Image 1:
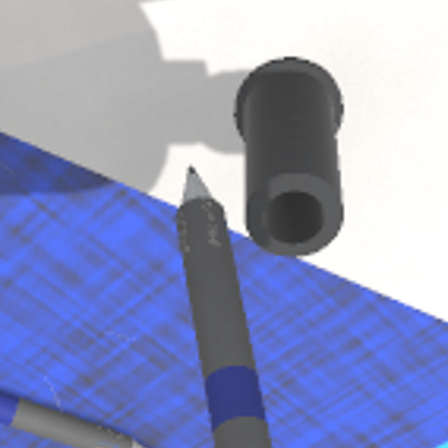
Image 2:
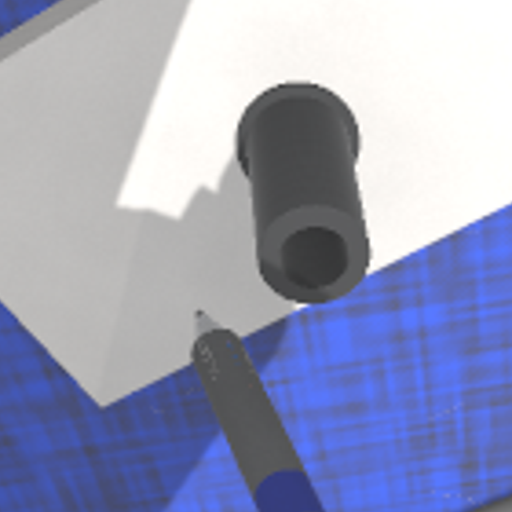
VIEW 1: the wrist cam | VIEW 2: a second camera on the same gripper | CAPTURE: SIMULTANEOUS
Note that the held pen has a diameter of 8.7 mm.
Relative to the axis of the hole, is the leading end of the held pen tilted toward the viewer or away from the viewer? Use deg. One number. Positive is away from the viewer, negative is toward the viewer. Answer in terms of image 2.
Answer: 1
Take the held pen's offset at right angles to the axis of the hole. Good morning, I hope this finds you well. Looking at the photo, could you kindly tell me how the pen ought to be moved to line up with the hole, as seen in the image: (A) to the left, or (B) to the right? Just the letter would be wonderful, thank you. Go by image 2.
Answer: B
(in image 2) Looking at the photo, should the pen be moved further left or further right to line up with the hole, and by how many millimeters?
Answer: Further right, 19.8 mm
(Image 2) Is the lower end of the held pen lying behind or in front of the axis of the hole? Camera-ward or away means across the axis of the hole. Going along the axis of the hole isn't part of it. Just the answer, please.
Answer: behind
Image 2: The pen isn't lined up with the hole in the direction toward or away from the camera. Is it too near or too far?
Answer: Too far
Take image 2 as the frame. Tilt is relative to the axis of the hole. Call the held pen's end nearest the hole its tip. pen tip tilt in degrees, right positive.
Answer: -14
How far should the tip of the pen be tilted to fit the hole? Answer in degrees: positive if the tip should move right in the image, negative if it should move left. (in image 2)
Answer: +14°
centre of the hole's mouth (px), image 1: [294, 218]
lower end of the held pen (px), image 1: [191, 167]
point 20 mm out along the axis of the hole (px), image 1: [297, 288]
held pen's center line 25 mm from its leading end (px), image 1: [211, 276]
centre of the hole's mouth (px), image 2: [314, 258]
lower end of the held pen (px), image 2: [198, 311]
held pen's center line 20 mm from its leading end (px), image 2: [231, 382]
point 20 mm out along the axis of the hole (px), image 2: [325, 334]
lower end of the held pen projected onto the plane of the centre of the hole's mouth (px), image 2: [198, 310]
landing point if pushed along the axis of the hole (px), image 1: [191, 166]
